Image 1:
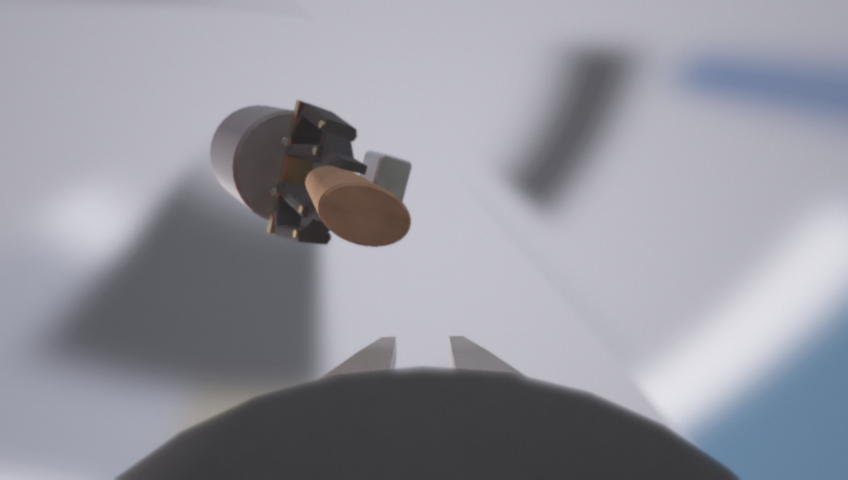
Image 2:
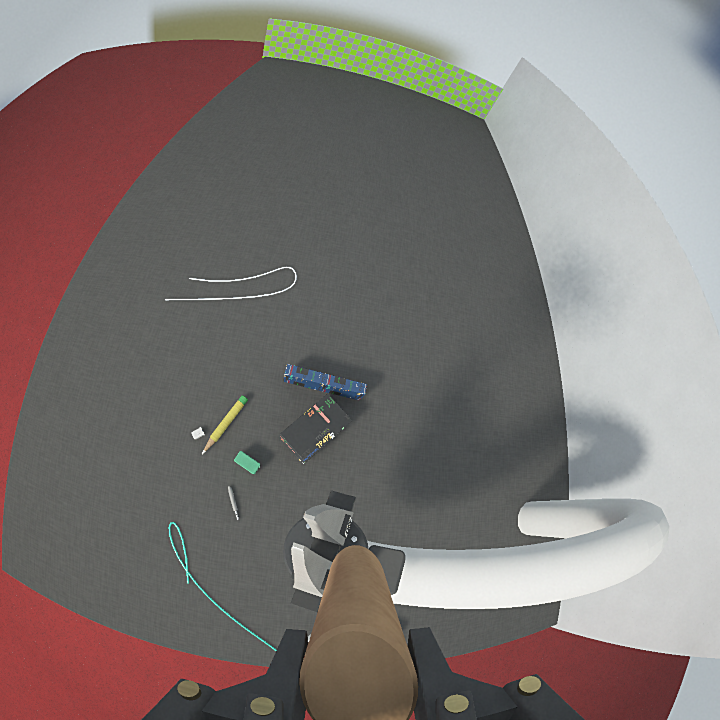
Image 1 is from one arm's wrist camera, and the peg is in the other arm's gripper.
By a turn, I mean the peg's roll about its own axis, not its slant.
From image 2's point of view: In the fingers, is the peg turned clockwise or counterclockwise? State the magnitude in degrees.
counterclockwise, 3°
